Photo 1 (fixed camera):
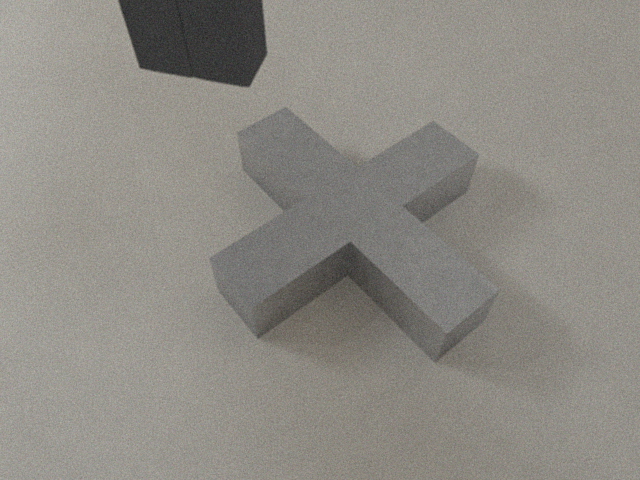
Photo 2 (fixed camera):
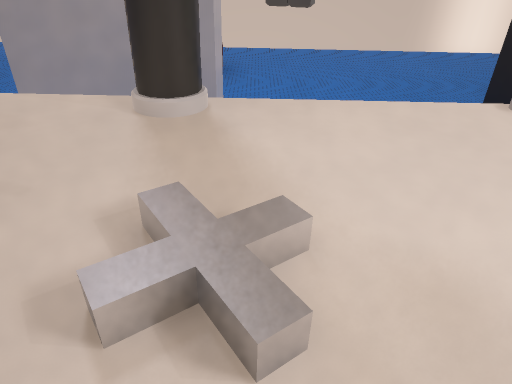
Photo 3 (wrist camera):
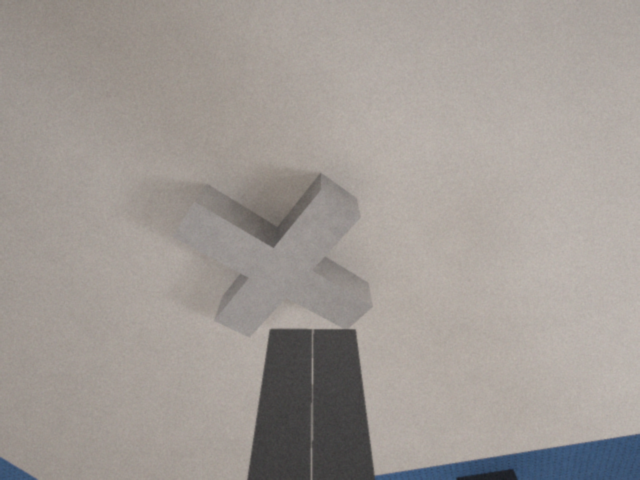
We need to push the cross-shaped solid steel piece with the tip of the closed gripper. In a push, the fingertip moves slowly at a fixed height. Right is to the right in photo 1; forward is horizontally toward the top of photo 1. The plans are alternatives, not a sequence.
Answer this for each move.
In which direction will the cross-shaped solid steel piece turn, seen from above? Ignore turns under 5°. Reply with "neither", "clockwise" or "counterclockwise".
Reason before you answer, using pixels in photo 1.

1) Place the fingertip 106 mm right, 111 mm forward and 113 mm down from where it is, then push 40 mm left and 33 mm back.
Center of mass: (352, 221)
Path: (495, 122) to (418, 173)
The line of the push goes through the center of mass.
That leaves almost no lever to turn it.
Answer: neither

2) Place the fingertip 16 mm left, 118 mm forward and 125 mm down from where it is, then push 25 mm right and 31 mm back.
Center of mass: (352, 221)
Path: (245, 132) to (293, 177)
The line of the push goes through the center of mass.
That leaves almost no lever to turn it.
Answer: neither

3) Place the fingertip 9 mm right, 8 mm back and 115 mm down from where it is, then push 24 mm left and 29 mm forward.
Center of mass: (352, 221)
Path: (284, 353) to (226, 283)
Looking along the push, its line passes 59 mm left of the center of mass.
Pushing on the left turns it clockwise.
Answer: clockwise

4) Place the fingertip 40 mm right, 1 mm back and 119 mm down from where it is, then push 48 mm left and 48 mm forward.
Center of mass: (352, 221)
Path: (368, 342) to (247, 237)
Looking along the push, its line passes 36 mm left of the center of mass.
Pushing on the left turns it clockwise.
Answer: clockwise

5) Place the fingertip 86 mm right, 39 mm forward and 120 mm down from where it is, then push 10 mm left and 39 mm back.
Center of mass: (352, 221)
Path: (474, 252) to (464, 338)
Looking along the push, its line passes 52 mm left of the center of mass.
Pushing on the left turns it clockwise.
Answer: clockwise
